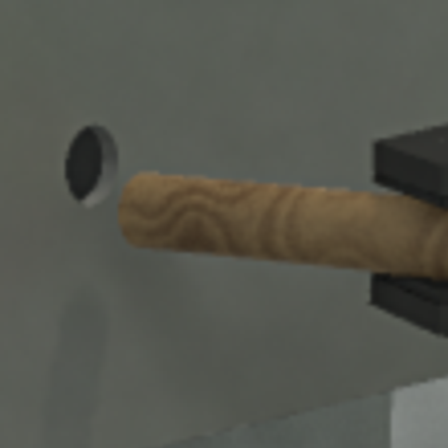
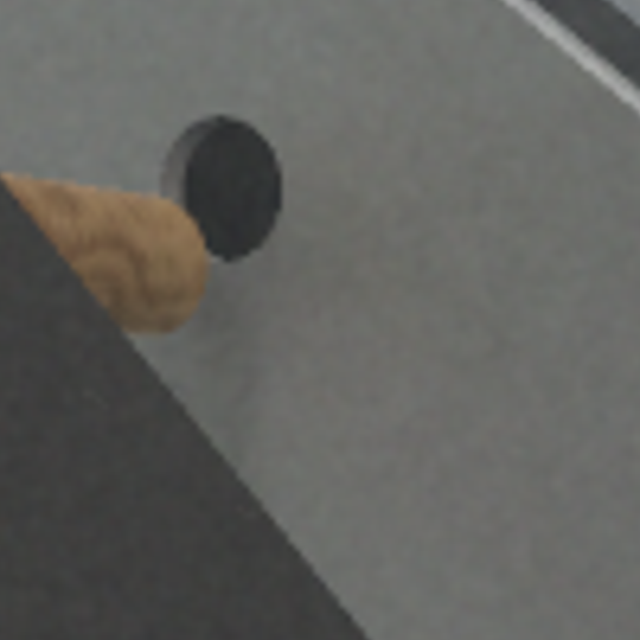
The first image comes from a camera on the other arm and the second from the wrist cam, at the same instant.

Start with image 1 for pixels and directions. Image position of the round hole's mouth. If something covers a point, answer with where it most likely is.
[92, 165]

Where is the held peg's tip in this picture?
[141, 210]

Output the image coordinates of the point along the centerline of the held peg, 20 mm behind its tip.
[307, 226]

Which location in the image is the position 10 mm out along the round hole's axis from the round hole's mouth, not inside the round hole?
[170, 175]

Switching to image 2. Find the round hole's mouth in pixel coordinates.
[220, 188]

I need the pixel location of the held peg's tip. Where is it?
[147, 265]

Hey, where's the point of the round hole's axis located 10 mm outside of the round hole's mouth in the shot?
[106, 172]

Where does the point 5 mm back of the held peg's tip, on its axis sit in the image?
[93, 258]

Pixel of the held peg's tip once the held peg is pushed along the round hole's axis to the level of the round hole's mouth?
[201, 271]

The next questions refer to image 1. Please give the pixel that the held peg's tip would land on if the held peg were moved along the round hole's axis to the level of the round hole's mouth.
[105, 205]

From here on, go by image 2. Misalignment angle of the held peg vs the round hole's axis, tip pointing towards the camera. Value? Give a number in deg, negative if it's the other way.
-3
